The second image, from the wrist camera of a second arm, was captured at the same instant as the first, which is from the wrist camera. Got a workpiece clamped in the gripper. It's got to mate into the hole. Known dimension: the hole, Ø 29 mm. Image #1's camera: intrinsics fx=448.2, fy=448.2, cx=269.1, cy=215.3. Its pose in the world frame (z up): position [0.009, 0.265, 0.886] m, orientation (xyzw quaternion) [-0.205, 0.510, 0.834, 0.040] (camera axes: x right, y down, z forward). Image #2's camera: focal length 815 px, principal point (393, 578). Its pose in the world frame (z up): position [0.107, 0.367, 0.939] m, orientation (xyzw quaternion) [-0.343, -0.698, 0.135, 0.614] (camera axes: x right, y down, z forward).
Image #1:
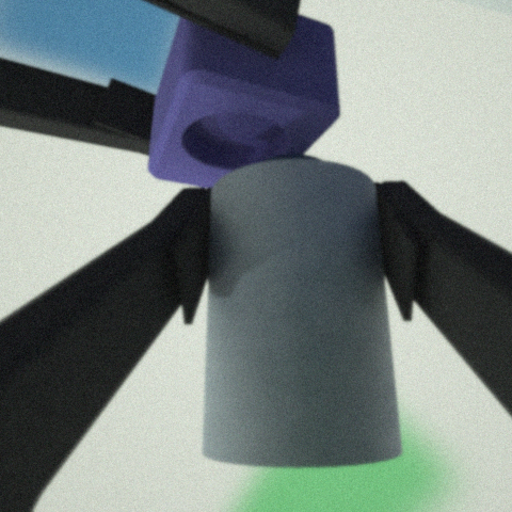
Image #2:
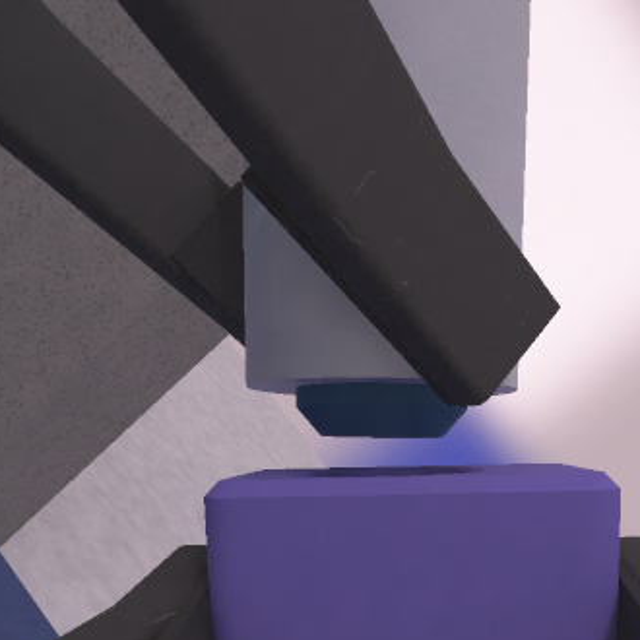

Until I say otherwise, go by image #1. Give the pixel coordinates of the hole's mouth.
(236, 144)
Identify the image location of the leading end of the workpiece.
(291, 171)
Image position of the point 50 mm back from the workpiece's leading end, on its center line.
(297, 356)
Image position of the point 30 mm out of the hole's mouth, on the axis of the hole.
(233, 248)
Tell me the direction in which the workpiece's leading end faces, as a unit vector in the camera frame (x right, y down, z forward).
[-0.01, -0.94, 0.34]
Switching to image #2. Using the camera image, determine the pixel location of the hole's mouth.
(383, 471)
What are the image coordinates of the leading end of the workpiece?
(381, 436)
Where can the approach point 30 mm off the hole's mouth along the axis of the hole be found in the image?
(378, 260)
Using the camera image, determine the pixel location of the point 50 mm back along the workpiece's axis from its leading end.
(384, 117)
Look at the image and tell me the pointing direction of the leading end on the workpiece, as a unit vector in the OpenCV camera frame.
[-0.01, 0.99, 0.15]
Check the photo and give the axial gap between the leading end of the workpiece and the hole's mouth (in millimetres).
5.1 mm
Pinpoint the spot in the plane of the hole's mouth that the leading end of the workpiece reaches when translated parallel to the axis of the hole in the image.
(382, 467)
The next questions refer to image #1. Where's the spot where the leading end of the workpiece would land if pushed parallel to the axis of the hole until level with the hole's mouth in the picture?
(291, 155)
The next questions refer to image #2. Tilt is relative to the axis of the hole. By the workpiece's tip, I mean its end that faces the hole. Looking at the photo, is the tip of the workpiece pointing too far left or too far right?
It's pointing too far left.
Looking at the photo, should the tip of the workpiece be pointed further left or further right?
It should be pointed further right.
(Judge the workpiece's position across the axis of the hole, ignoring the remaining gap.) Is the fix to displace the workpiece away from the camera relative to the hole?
No
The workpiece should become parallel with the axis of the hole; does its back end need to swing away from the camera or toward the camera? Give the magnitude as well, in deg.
Toward, 1 deg
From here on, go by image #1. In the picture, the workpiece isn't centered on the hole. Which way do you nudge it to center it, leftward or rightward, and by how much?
Leftward, 15.4 mm
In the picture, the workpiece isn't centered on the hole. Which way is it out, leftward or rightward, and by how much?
Rightward, 15.4 mm
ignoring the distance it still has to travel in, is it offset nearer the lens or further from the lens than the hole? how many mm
further from the lens, 5.6 mm
